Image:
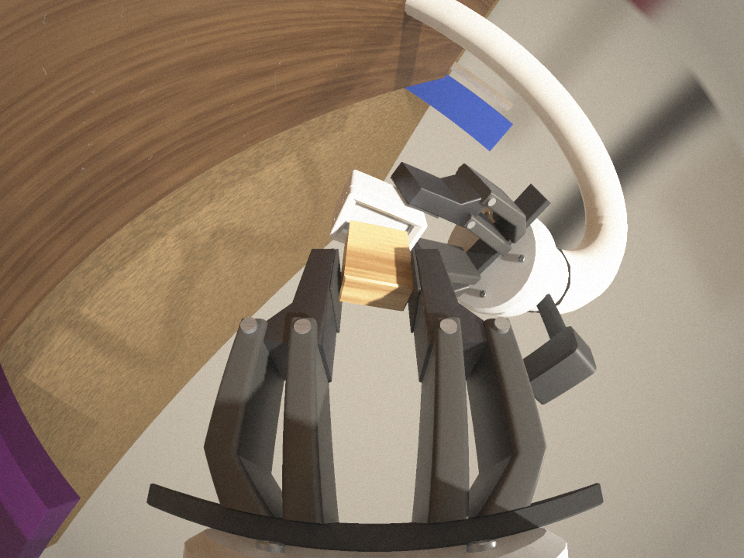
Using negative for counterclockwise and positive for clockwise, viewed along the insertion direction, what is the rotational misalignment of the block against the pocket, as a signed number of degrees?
-12°

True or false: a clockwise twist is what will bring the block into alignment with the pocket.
True

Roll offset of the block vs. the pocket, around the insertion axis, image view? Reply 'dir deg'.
ccw 12

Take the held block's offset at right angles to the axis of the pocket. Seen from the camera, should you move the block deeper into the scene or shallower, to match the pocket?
Shallower

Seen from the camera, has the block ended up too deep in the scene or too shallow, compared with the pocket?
Too deep

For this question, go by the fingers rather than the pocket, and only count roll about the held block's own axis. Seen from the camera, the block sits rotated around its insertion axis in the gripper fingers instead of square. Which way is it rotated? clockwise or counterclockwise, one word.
clockwise

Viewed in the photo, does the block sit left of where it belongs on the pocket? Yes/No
Yes

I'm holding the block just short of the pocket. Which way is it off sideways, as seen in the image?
Left.
